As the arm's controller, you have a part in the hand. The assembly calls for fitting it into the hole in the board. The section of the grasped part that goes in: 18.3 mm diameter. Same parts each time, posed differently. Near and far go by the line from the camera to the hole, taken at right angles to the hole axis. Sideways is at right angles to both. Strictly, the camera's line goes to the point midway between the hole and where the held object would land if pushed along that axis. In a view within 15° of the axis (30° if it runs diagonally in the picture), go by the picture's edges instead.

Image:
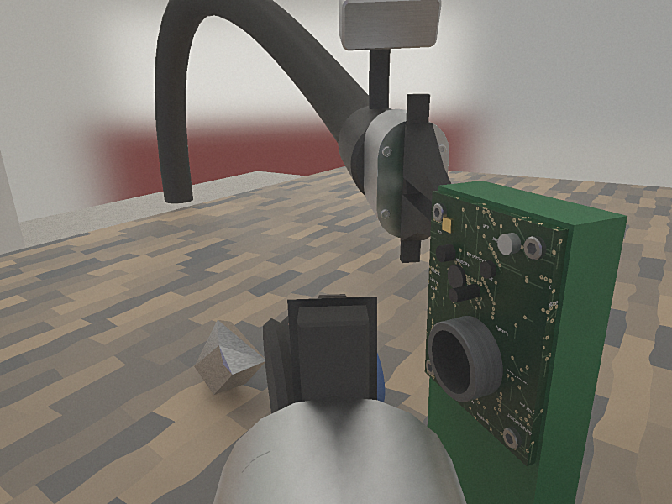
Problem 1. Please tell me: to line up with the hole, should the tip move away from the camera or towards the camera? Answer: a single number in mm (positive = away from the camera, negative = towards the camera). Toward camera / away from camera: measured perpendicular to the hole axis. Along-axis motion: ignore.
-3.2
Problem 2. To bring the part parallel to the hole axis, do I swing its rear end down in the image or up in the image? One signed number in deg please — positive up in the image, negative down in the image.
-5
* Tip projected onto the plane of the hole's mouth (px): (442, 355)
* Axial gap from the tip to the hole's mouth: 22.7 mm

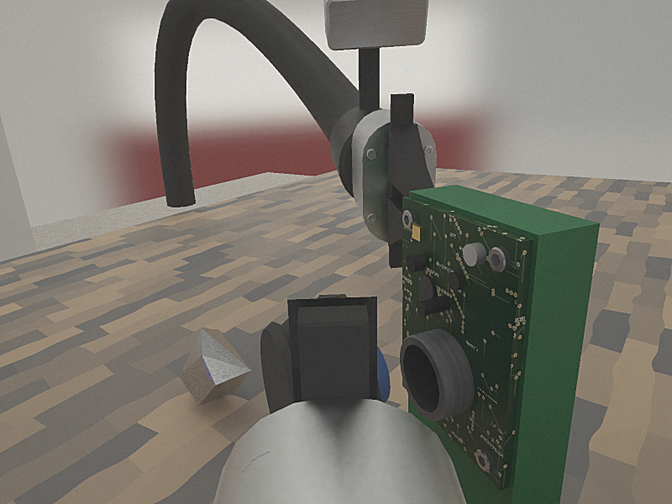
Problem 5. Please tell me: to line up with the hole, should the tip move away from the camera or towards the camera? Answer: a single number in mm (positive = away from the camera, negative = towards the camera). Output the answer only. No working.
-6.7
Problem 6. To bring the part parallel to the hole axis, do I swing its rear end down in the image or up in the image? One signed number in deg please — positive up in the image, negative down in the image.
-1
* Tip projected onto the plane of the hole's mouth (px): (404, 363)
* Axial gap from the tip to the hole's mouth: 9.4 mm

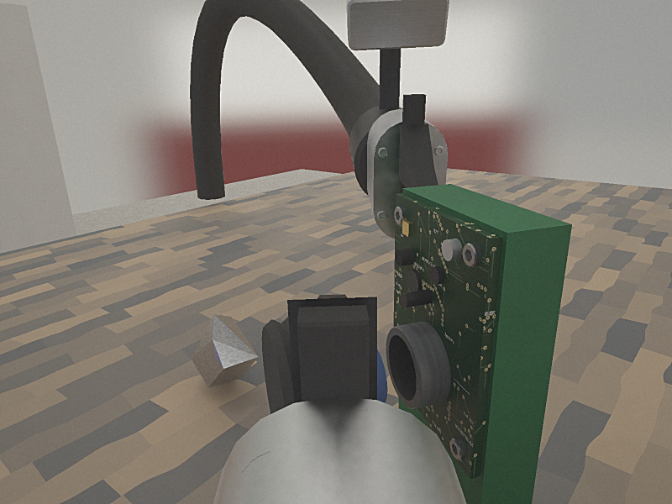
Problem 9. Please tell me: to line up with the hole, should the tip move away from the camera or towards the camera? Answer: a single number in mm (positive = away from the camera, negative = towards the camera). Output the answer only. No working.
0.0
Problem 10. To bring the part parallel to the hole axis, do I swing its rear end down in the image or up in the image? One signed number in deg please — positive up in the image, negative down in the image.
0
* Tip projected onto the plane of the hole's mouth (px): (401, 367)
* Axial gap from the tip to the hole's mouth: 8.2 mm

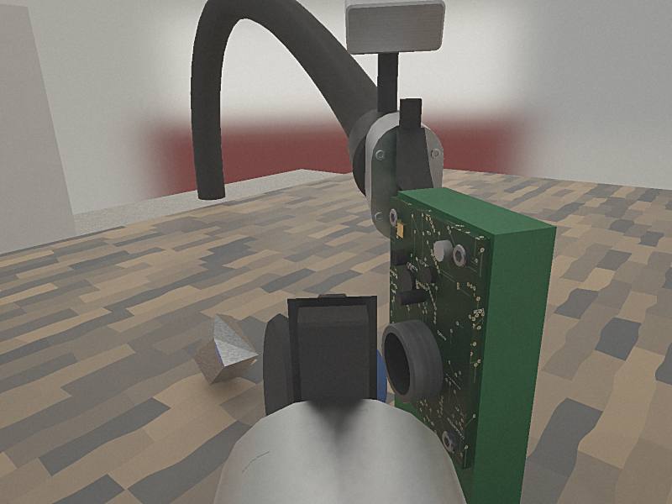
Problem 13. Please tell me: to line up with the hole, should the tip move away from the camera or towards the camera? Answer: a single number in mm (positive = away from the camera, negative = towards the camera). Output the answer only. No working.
4.6
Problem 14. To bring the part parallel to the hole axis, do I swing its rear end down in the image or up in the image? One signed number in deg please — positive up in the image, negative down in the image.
-5
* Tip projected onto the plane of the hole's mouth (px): (403, 371)
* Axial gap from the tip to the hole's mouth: 9.0 mm

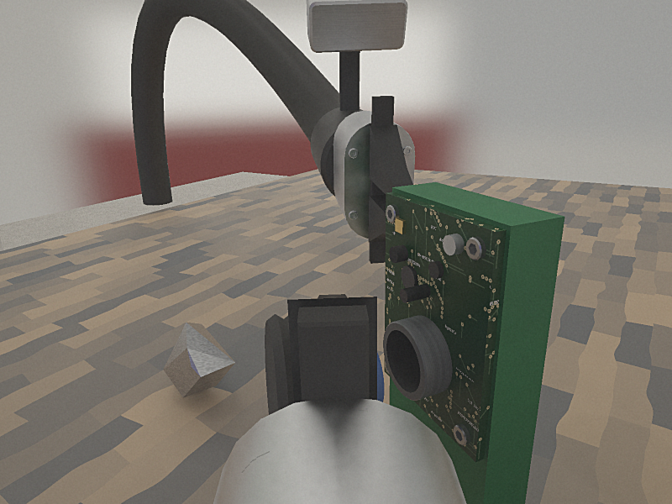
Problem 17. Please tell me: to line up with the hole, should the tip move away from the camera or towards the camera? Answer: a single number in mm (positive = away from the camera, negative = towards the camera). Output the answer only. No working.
2.4
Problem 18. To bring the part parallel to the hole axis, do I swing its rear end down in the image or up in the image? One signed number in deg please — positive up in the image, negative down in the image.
-9
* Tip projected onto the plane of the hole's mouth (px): (408, 366)
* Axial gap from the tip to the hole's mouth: 11.2 mm

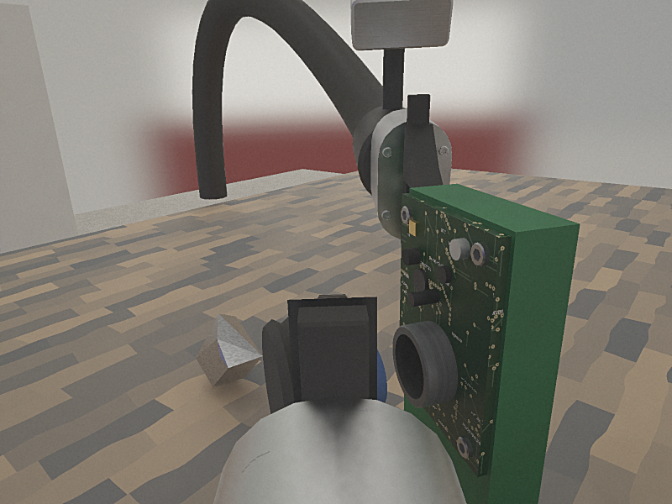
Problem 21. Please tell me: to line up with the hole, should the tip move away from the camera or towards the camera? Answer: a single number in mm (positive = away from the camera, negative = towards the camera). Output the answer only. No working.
0.0
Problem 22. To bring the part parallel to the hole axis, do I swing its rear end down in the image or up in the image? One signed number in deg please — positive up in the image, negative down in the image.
0
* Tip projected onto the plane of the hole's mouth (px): (408, 366)
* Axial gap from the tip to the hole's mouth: 10.4 mm
